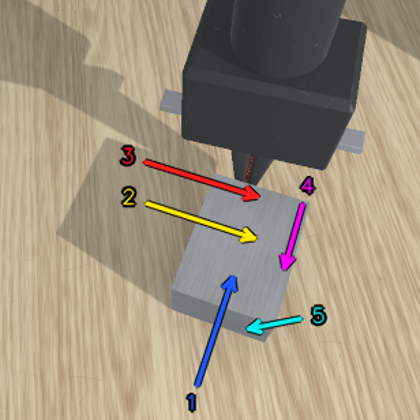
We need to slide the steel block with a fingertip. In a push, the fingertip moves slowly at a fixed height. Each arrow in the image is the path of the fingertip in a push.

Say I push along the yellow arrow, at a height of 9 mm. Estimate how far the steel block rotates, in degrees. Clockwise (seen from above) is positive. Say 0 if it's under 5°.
36
